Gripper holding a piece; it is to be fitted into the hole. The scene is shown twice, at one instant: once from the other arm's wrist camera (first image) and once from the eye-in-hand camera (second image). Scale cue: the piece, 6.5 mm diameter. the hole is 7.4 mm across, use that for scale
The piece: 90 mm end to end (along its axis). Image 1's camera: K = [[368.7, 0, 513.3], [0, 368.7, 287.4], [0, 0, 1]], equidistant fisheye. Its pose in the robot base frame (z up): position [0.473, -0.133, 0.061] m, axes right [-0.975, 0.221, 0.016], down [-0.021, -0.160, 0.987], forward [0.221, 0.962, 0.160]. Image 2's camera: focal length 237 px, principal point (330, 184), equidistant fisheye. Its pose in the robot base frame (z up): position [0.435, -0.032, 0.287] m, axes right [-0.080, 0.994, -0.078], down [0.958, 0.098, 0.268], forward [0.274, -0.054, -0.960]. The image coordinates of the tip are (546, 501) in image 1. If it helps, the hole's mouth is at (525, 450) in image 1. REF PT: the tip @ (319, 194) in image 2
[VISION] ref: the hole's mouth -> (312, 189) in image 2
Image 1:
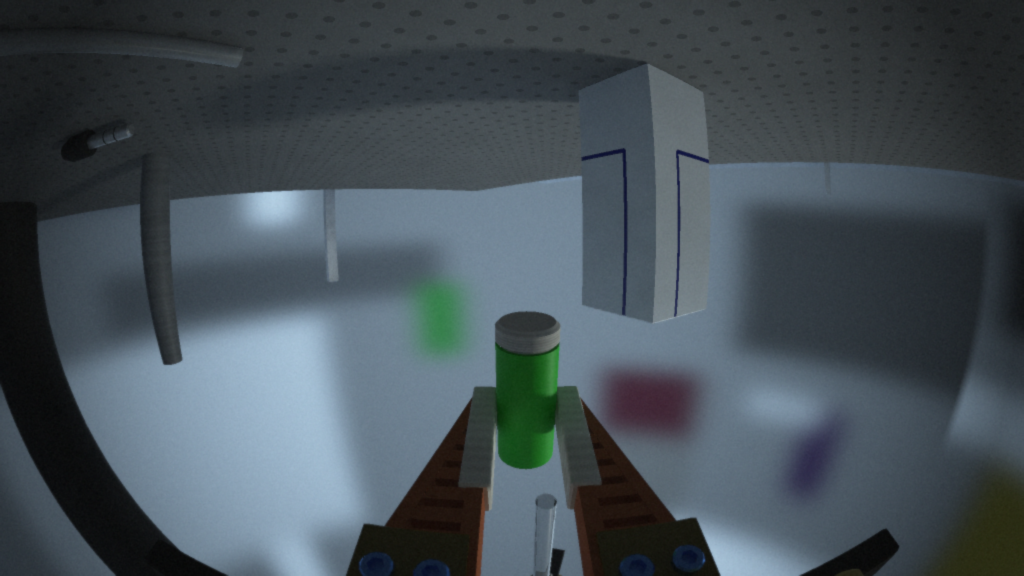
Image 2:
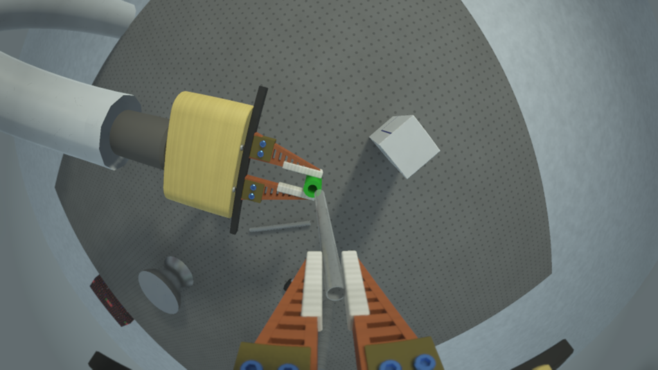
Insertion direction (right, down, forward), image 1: [0.00, -0.96, -0.27]
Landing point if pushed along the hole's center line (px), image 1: (550, 440)
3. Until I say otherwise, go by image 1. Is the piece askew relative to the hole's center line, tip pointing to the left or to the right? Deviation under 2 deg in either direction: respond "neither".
neither
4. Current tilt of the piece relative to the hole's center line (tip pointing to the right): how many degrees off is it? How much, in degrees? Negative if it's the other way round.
-1
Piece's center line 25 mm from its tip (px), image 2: (322, 210)
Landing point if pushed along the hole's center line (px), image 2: (319, 182)
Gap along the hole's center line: 25.1 mm
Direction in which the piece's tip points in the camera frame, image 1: [-0.02, -0.94, -0.34]
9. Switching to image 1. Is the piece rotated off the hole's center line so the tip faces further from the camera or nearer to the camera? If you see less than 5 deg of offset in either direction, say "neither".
neither
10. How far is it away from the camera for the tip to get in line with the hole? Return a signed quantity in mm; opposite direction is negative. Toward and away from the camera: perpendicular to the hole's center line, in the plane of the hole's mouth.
-4.5
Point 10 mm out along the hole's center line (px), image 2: (311, 193)
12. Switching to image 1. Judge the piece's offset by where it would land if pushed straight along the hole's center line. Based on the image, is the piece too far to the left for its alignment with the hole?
No
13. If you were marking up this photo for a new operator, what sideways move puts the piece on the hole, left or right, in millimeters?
Left, 6.5 mm
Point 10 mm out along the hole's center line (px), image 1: (524, 477)
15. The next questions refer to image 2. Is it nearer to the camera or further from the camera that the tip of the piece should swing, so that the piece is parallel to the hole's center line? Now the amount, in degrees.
Nearer, 1 deg
